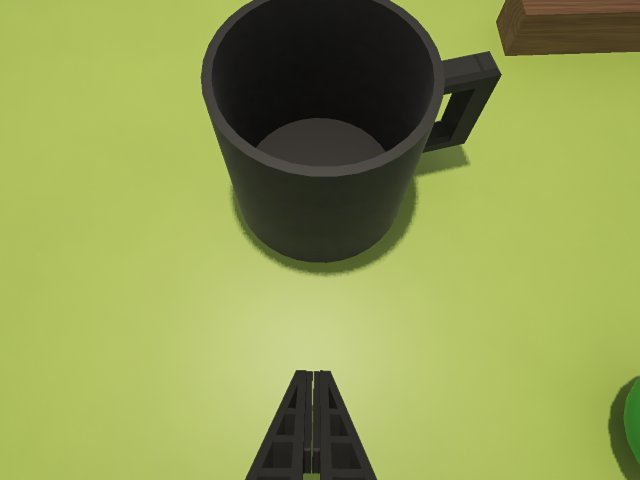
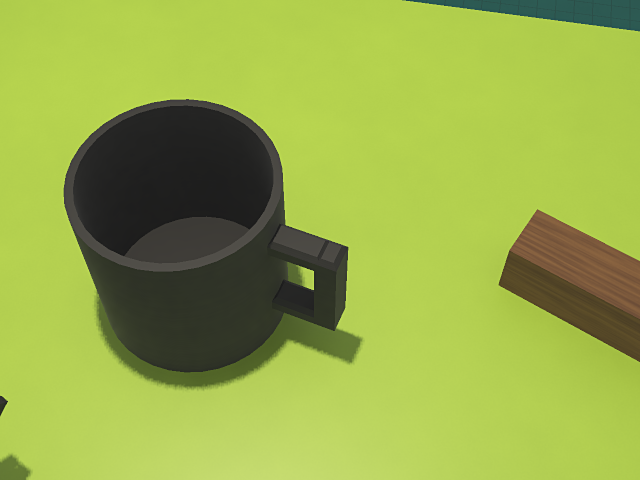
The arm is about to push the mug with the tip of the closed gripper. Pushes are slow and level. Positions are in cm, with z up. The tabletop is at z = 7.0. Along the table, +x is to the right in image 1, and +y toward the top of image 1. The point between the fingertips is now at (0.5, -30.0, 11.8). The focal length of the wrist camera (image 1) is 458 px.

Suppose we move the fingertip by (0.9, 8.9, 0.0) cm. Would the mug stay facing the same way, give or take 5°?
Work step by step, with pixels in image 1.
The push goes from (313, 380) to (336, 144).
In image 1, it goes mostly up.
The center of mass is at (333, 145). Projected to the push's height, it's at (335, 124).
The push's line passes through the center of mass.
Pushing up, through the center of mass, slides it with almost no turn.
Answer: Yes.

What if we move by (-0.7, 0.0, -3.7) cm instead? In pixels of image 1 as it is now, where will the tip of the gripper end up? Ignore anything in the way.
(295, 389)

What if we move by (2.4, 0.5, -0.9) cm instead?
(381, 366)

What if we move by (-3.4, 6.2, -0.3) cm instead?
(224, 210)
